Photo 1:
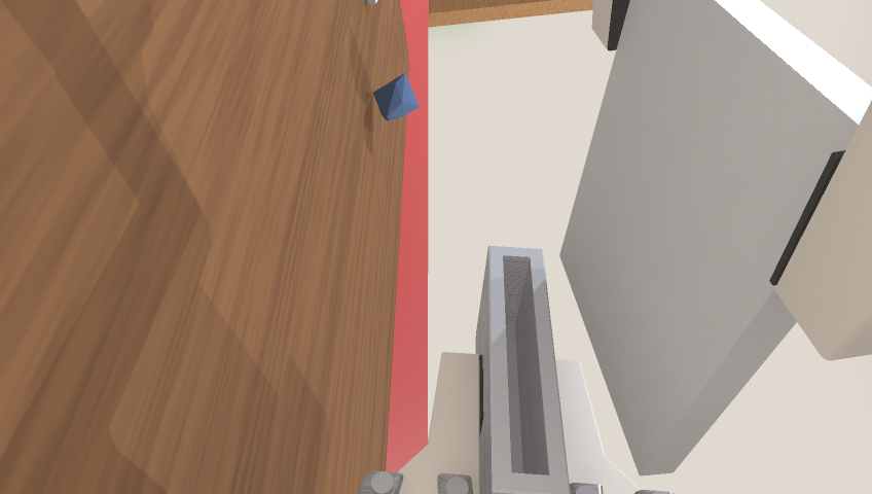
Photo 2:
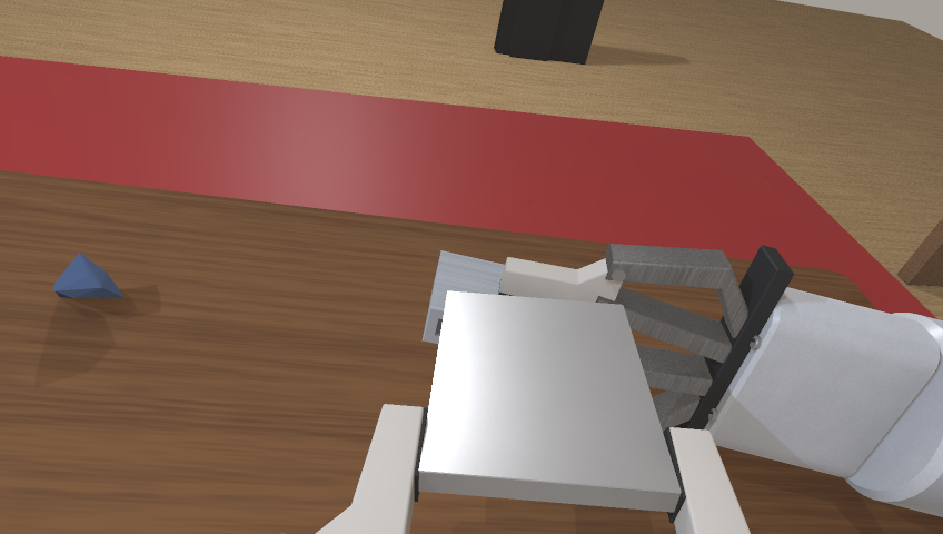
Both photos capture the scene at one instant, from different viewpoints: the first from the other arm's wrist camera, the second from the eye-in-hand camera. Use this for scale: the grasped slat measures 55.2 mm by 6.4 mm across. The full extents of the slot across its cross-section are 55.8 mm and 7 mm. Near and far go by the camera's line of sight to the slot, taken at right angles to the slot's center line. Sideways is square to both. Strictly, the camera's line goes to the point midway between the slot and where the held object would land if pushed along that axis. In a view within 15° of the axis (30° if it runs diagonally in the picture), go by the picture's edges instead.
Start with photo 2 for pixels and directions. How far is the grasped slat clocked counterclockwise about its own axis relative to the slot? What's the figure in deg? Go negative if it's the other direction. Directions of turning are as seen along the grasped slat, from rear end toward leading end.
9

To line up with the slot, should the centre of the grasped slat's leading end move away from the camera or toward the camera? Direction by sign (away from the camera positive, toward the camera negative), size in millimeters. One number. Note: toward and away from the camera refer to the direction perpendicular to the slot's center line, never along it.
17

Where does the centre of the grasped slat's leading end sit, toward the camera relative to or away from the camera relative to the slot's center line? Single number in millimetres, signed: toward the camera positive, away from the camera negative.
17

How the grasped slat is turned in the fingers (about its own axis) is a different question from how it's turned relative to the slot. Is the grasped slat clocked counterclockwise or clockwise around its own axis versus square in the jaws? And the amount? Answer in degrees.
0°

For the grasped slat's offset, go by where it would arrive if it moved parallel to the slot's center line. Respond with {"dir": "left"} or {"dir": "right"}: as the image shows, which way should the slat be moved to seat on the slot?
{"dir": "left"}

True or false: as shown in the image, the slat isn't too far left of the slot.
True

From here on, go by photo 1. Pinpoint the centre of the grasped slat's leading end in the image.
(607,347)

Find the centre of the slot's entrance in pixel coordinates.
(522,347)

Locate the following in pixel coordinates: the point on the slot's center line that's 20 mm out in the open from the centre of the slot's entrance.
(537,288)

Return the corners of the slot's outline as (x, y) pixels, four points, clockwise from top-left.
(502,255), (530,257), (549,475), (511,472)

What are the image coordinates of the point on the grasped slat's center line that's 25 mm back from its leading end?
(641,269)

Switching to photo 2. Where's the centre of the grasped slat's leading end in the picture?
(533,305)

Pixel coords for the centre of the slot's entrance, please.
(517,344)

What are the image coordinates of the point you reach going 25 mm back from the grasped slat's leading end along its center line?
(537,355)

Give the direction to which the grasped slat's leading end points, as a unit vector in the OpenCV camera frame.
[0.05, -0.50, 0.87]

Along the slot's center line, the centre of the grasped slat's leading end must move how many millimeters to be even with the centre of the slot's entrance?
3 mm

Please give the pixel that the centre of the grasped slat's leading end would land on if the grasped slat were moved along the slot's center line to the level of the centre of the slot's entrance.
(533,301)

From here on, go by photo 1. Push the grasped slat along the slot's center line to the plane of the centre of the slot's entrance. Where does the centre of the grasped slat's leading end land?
(604,354)

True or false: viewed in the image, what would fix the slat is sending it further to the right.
False

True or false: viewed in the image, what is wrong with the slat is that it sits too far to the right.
True
